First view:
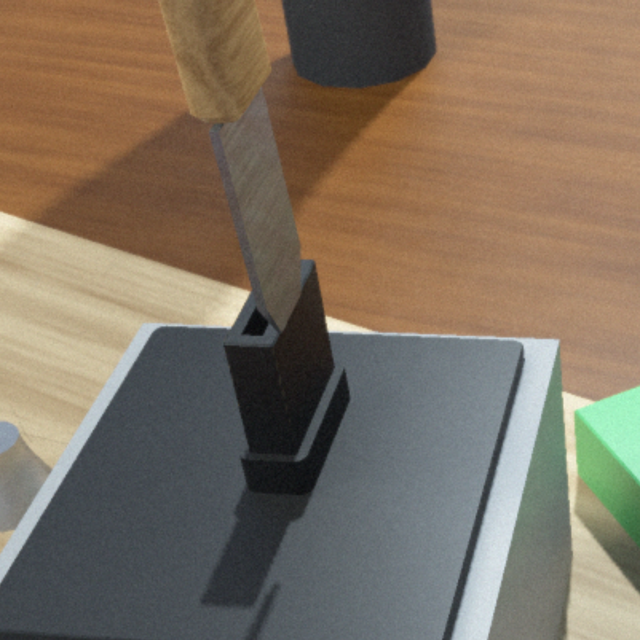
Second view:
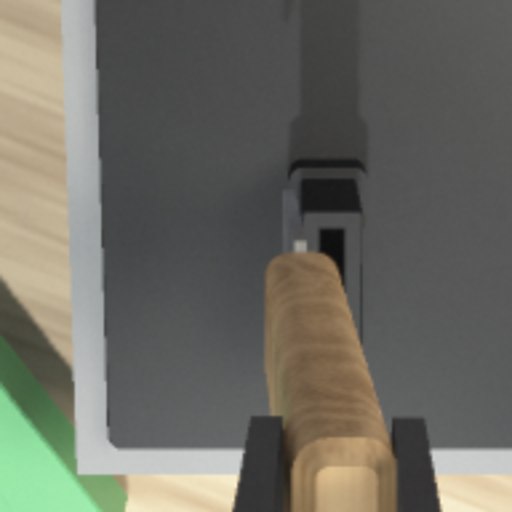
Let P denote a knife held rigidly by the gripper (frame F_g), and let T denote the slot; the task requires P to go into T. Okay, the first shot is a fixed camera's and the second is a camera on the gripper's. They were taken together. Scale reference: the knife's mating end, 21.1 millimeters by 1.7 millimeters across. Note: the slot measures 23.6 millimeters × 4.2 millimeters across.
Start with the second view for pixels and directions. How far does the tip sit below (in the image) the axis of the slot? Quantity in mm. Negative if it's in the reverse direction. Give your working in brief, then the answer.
Tip at [286, 245], slot at [332, 300]
Gap along the axis ≈ 4.1 mm
Pushed straight in, it lands at [286, 239]
Its miss has a component of 60.6 px up in the image
Scale that way ≈ 6.09 px/mm
Offset = 60.6 / 6.09 = 10.0 mm
=> -10.0

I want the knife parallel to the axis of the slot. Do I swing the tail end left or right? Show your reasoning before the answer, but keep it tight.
Tip at [286, 245]
50 mm back along its center line: [304, 336]
If it were straight, that would be at [286, 337]
The difference has a component of 17.9 px right
At about 7.82 px/mm, that's 17.9 / 7.82 = 2.3 mm
Its tail end leans asin(2.3 / 50) = 3° that way, so its tip points left
=> Left

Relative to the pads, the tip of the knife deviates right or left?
Left

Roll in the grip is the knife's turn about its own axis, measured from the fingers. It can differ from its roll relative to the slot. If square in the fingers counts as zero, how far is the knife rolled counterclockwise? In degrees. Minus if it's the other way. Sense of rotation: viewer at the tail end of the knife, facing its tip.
0

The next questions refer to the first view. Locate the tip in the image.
[289, 313]

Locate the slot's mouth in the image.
[270, 299]

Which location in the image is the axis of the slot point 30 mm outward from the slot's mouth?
[239, 157]

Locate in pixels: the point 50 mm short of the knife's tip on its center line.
[222, 54]

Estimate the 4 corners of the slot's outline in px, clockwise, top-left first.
[277, 265], [298, 265], [262, 336], [240, 335]

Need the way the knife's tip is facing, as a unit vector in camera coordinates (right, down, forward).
[0.10, 0.76, 0.64]

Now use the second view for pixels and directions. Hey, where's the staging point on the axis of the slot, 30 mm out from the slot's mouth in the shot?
[338, 356]

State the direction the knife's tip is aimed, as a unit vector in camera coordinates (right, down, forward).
[-0.03, -0.24, 0.97]

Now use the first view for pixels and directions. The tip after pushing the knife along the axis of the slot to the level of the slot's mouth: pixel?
[293, 331]

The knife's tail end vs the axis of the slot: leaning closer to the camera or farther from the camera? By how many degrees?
Farther, 1°

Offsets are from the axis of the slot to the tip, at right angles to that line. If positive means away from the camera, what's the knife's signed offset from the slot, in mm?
-12.1 mm

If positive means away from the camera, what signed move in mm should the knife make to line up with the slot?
+12.1 mm
